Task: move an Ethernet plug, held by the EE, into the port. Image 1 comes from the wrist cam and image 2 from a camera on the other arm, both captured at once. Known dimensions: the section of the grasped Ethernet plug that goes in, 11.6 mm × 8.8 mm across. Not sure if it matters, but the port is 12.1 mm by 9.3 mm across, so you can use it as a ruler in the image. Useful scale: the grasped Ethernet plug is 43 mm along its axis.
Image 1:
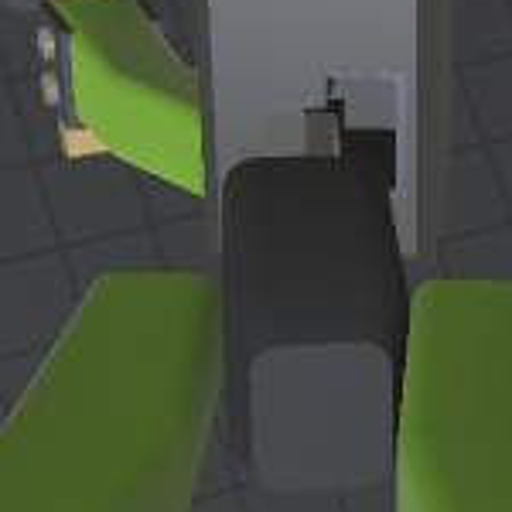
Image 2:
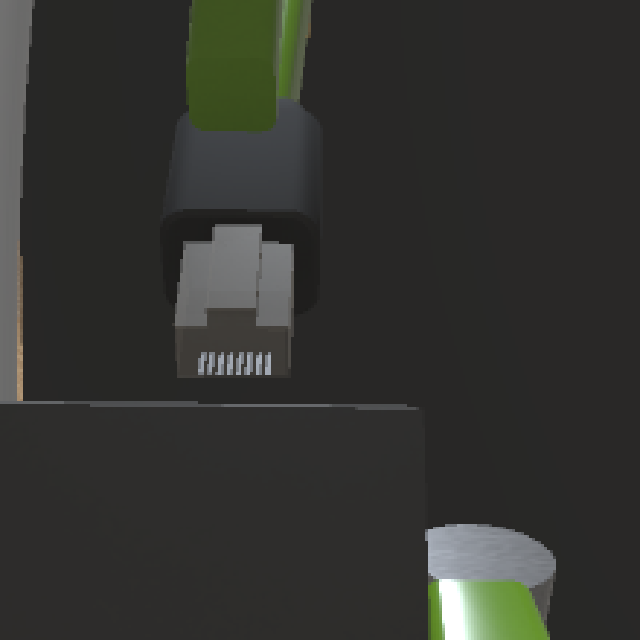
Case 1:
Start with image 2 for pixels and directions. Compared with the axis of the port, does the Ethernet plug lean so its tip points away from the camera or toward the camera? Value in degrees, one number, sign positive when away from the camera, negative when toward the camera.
-10.0
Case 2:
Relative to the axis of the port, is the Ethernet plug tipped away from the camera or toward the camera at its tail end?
Away
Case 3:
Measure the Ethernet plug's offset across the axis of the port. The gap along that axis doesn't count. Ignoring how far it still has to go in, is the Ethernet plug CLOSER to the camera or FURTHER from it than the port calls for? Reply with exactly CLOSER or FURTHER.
CLOSER
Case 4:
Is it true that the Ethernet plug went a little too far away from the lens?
No
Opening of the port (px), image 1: (361, 133)
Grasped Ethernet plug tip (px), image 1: (299, 169)
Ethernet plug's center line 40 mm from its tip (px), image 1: (320, 399)
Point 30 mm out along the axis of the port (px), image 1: (324, 275)
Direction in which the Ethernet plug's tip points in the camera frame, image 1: [-0.14, -0.44, 0.89]
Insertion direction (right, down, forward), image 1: [0.03, -0.44, 0.90]
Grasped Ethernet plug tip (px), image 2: (232, 353)
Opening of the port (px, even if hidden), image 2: (259, 501)
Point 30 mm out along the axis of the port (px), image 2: (270, 280)
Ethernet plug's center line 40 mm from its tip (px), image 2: (251, 146)
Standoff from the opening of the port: 15.8 mm
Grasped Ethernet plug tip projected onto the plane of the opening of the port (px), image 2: (224, 476)
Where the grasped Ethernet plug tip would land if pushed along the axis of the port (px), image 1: (321, 102)
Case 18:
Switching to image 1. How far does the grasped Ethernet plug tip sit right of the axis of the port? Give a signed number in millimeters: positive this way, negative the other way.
-4.7
